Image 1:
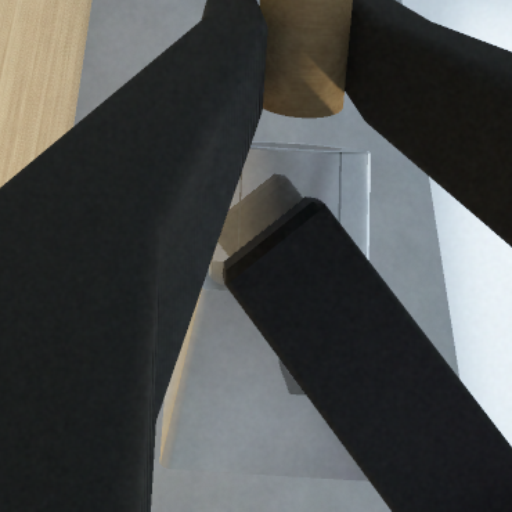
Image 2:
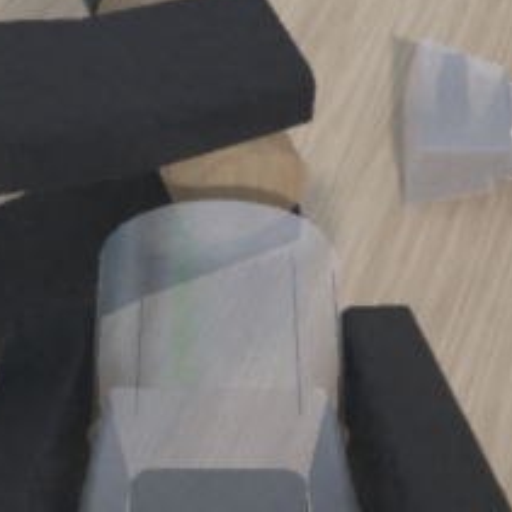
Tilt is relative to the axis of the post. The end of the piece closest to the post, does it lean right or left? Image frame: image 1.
It leans left.

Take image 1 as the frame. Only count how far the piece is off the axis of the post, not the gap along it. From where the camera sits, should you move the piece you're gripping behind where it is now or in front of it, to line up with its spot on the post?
Behind

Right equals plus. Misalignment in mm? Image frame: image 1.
-0.7 mm

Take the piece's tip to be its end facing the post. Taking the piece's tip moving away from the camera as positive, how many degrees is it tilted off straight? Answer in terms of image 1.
21°

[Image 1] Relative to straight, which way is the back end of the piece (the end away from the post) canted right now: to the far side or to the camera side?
Camera side
